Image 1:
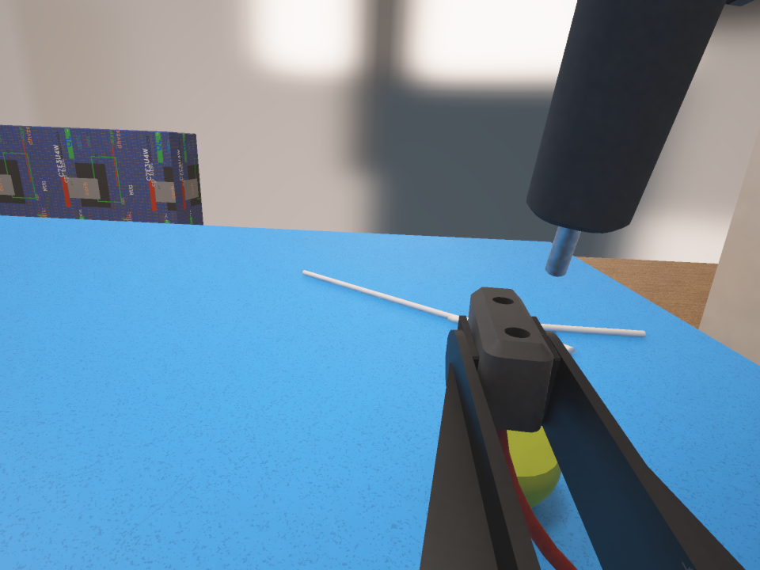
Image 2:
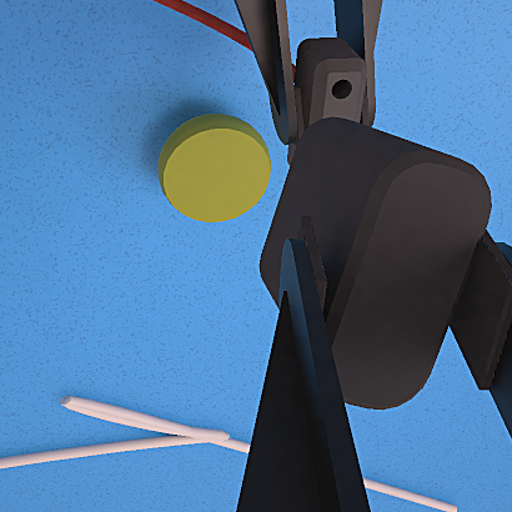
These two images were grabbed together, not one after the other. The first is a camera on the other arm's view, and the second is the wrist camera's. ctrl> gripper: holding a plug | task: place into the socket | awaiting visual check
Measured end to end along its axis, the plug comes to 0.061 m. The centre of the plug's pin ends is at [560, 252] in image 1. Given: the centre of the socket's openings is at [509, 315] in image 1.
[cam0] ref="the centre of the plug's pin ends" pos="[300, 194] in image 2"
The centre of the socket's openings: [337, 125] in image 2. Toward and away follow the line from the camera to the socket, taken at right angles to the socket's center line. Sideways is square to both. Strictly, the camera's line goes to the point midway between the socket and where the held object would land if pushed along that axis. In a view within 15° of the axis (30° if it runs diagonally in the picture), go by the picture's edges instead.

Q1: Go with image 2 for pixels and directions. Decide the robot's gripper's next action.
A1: Swing the plug's rear end 8.3° to the left and 16.7° away from the viewer, pivoting on its tip. Twist it 18.3° anticlockwise, as seen from its rear end. Move the plug 16 mm to the right and 3 mm toward the viewer. Then slide it straight in.

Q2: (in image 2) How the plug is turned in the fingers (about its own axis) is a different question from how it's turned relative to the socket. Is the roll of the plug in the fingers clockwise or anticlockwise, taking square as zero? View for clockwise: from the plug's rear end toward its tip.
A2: Clockwise
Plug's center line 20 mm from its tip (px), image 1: [588, 170]
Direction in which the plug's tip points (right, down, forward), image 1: [-0.02, 0.81, 0.59]
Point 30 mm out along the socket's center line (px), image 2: [383, 187]
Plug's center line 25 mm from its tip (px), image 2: [331, 222]
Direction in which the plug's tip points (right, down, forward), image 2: [-0.10, -0.19, 0.98]
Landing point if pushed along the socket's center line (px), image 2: [286, 168]
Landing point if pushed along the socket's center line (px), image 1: [551, 301]
